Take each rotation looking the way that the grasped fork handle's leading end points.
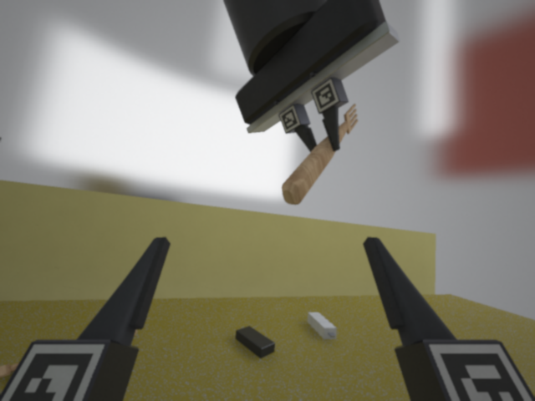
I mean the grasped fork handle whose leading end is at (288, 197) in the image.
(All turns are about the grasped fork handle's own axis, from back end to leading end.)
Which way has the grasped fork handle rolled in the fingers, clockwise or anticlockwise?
Anticlockwise
